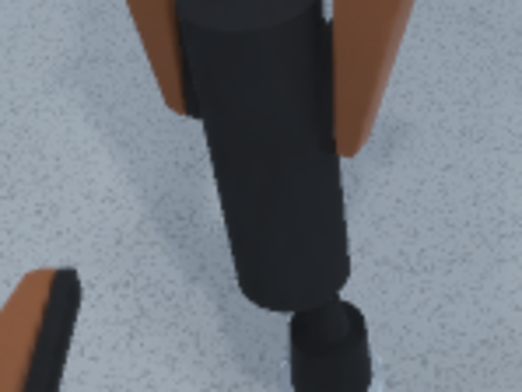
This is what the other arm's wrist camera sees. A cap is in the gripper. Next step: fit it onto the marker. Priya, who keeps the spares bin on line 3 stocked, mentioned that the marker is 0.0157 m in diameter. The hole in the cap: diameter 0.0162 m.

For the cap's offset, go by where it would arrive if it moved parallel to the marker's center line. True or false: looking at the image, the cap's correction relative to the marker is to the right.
True
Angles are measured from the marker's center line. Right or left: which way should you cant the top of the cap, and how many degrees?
Right, 2 degrees
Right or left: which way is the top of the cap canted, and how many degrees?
Left, 2 degrees
